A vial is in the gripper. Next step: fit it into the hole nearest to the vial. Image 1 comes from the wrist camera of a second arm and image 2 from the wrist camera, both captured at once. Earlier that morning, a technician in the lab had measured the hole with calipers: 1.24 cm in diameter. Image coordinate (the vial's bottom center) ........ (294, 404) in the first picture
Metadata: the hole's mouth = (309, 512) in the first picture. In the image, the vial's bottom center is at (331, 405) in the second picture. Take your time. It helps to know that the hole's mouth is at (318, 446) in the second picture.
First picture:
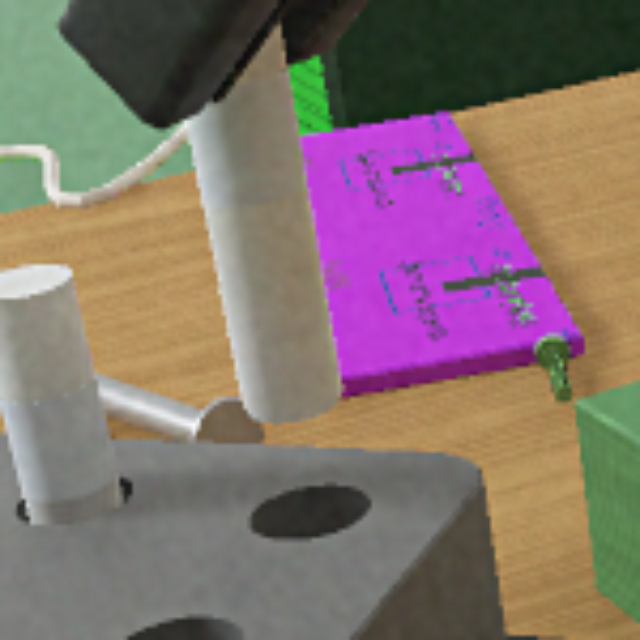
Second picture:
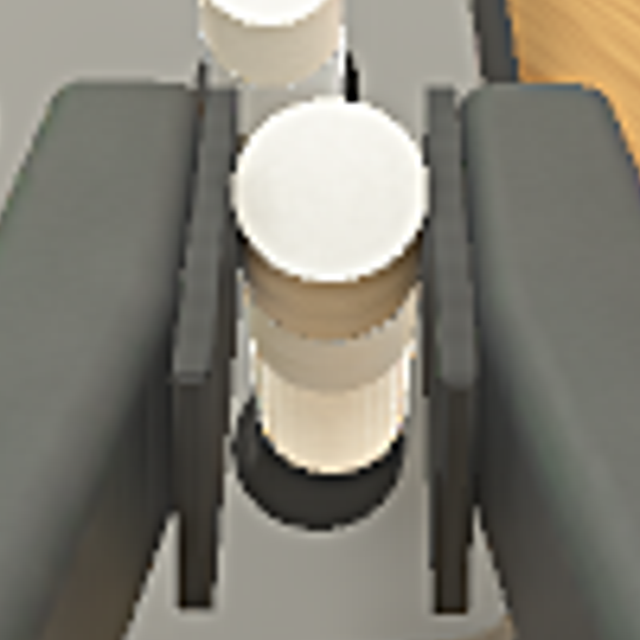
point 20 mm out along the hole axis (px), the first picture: (275, 326)
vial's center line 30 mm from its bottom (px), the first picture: (239, 106)
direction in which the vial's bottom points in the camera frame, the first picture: [0.12, 0.89, 0.43]
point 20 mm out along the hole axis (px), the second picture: (316, 373)
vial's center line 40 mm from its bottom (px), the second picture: (330, 214)
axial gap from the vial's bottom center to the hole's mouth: 11 mm
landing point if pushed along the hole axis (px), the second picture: (331, 444)
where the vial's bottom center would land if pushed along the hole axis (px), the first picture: (313, 507)
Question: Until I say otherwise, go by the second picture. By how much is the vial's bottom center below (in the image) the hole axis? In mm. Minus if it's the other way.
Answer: 0
